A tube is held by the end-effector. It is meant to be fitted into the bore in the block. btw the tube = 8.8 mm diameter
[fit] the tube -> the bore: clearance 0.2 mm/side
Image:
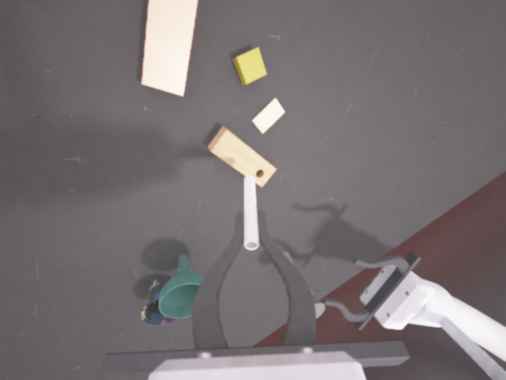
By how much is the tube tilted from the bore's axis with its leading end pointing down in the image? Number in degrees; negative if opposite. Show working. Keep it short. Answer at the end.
Leading end at [249, 179]
50 mm back along its center line: [250, 223]
If it were straight, that would be at [272, 208]
The difference has a component of 13.4 px down in the image
At about 1.28 px/mm, that's 13.4 / 1.28 = 10.5 mm
Its rear end leans asin(10.5 / 50) = 12° that way, so its leading end points up in the image
Final answer: -12
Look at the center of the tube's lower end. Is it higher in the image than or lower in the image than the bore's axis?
higher
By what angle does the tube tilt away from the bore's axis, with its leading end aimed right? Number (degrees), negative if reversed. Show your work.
Leading end at [249, 179]
50 mm back along its center line: [250, 223]
If it were straight, that would be at [272, 208]
The difference has a component of 20.3 px left
At about 1.44 px/mm, that's 20.3 / 1.44 = 14.1 mm
Its rear end leans asin(14.1 / 50) = 16° that way, so its leading end points right
Final answer: 16
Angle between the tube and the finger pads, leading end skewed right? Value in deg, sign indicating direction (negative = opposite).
0
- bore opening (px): [260, 173]
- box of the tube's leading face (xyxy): [244, 175, 254, 183]
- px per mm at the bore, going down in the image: 0.9
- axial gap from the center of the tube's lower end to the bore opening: 30.9 mm
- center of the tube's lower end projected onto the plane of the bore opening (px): [239, 167]
